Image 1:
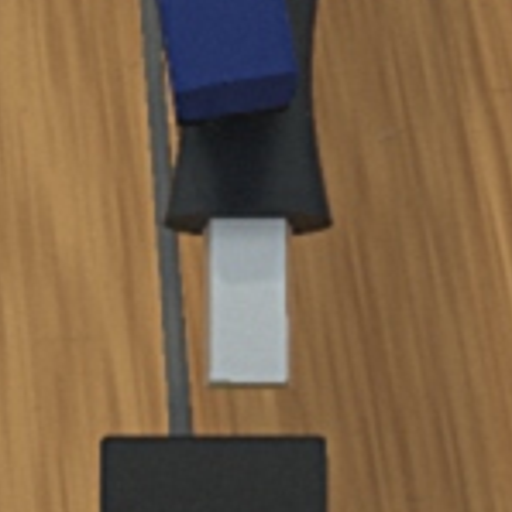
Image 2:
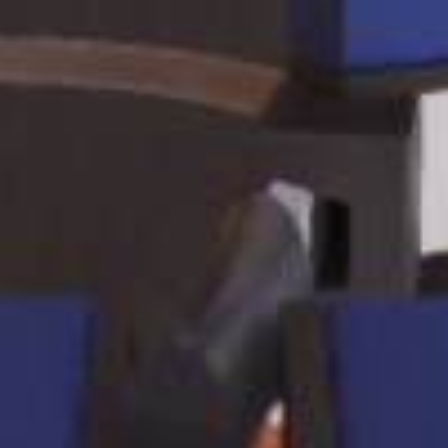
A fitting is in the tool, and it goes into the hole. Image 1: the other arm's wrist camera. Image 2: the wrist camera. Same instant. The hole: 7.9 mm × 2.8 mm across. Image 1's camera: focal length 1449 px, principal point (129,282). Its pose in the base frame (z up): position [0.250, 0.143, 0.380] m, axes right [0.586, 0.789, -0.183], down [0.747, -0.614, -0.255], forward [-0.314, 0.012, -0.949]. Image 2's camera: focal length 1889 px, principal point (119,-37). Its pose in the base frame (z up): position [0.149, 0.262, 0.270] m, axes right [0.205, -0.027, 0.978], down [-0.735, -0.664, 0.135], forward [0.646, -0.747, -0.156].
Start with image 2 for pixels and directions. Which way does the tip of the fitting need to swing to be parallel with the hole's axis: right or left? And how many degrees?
left, 2°

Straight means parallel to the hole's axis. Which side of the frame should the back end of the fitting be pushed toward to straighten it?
Right

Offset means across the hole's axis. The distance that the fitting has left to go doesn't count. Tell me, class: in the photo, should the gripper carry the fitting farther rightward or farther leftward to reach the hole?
It should carry it farther rightward.

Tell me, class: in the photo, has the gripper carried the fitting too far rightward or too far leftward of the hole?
It has carried it too far leftward.

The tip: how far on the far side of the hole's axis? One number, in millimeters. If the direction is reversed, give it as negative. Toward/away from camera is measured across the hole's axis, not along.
-2.1

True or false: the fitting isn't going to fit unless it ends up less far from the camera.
False

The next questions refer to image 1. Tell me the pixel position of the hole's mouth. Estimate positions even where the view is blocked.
(214,447)

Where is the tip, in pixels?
(248,385)

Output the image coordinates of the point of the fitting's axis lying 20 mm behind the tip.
(247,160)

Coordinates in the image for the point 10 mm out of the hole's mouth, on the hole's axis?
(213,326)

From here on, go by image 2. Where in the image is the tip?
(293,231)

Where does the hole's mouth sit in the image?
(329,245)

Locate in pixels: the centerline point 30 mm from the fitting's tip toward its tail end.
(214,394)

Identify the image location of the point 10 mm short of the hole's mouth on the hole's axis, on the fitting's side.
(316,291)

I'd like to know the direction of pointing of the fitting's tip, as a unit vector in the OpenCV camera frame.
[0.24, -0.17, 0.96]

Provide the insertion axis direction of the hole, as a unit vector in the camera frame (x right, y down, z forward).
[0.20, -0.18, 0.96]

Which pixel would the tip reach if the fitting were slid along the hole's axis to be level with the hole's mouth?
(301,208)

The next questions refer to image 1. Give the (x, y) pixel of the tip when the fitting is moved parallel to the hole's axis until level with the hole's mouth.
(249,451)
